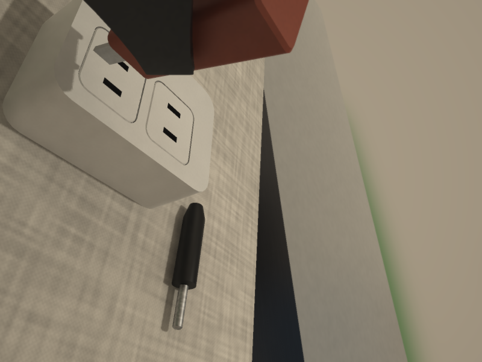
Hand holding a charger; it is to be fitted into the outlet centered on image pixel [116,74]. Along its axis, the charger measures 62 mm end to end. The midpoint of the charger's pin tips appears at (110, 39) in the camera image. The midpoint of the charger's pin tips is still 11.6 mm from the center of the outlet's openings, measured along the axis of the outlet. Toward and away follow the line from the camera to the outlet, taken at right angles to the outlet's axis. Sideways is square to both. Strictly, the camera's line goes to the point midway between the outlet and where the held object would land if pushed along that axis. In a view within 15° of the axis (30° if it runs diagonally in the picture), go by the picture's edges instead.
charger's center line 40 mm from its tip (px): (209, 9)
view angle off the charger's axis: 38°
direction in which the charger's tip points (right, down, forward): [-0.80, -0.04, 0.60]
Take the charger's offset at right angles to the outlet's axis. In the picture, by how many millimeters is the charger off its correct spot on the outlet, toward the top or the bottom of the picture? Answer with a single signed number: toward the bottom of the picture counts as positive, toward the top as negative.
-9.6 mm
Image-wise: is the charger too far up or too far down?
Too far up
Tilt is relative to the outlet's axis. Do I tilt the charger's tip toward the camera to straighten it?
Yes.
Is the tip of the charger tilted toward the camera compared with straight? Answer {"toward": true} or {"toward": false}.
{"toward": false}
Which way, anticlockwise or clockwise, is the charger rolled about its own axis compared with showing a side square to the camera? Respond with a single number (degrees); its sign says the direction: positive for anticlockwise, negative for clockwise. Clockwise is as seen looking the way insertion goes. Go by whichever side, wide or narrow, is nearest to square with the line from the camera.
+34
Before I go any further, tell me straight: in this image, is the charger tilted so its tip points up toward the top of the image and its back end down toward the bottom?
Yes
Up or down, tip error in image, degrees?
Up 10°
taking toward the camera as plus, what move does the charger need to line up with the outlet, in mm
-7.5 mm
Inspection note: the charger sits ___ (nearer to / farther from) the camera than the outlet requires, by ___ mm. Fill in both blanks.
Nearer to, 7.5 mm
